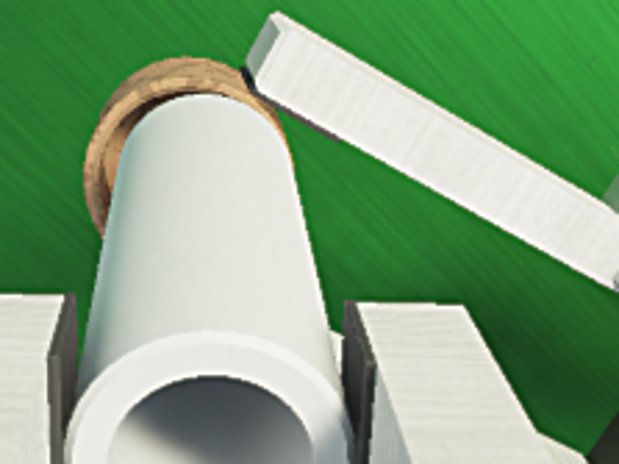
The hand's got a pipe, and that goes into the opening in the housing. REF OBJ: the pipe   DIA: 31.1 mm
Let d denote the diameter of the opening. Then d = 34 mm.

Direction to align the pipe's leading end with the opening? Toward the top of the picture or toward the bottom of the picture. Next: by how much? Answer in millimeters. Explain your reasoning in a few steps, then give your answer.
Leading end at [205, 181], opening at [189, 184]
Gap along the axis ≈ 11.4 mm
Pushed straight in, it lands at [205, 166]
Its miss has a component of 17.4 px toward the top of the picture
Scale that way ≈ 5.28 px/mm
Offset = 17.4 / 5.28 = 3.3 mm
Answer: down, 3.3 mm
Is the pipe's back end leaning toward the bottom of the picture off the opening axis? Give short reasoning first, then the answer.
Leading end at [205, 181]
50 mm back along its center line: [207, 286]
If it were straight, that would be at [207, 267]
The difference has a component of 19.2 px toward the bottom of the picture
At about 6.71 px/mm, that's 19.2 / 6.71 = 2.9 mm
Its back end leans asin(2.9 / 50) = 3° that way, so its leading end points toward the top of the picture
Answer: yes
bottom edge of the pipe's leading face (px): [208, 263]
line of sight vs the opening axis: 14°
